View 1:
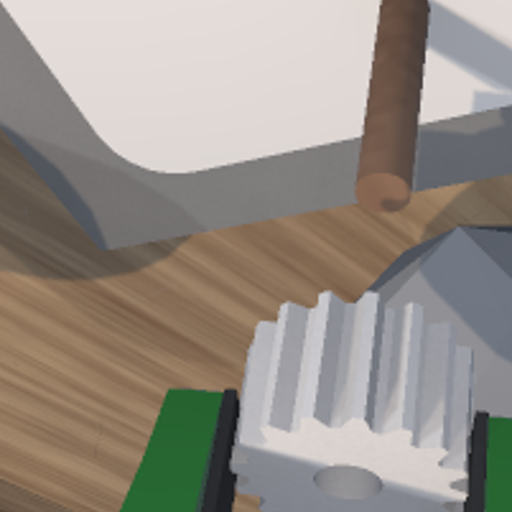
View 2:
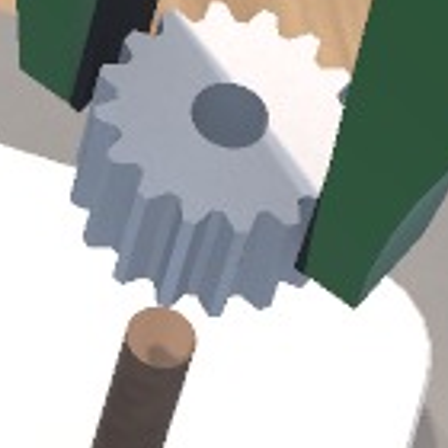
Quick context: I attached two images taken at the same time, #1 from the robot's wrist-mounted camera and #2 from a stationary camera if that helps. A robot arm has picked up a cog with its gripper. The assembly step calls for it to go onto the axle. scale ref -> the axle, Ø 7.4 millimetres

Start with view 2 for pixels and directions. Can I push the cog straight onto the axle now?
Yes. It's lined up and straight, so slide it straight on.

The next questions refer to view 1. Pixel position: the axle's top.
[383, 193]

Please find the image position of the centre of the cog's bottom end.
[362, 362]

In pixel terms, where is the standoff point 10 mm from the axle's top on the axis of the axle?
[376, 252]

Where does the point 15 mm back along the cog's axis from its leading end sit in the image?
[349, 474]

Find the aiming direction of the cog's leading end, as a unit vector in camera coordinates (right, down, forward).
[0.09, -0.84, 0.53]

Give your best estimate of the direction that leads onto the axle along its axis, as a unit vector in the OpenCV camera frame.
[0.09, -0.84, 0.53]

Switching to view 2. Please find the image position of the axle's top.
[161, 337]

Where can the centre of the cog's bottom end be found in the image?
[202, 201]

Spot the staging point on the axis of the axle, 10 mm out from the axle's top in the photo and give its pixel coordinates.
[176, 288]

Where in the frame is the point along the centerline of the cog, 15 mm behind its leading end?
[228, 121]

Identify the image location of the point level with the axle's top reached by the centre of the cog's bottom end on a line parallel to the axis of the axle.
[160, 336]

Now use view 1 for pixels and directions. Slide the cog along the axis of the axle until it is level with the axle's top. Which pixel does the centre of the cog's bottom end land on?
[382, 193]
